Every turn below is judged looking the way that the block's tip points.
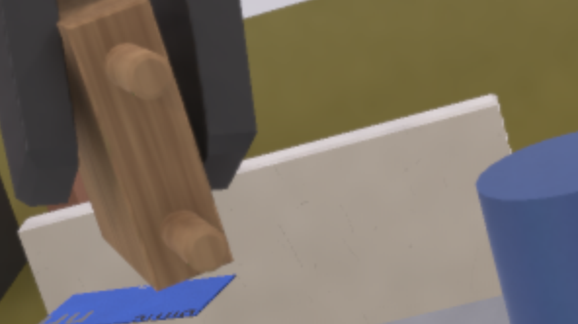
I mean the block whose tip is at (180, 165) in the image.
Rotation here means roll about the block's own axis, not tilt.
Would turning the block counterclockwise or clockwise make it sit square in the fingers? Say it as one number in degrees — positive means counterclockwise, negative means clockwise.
16
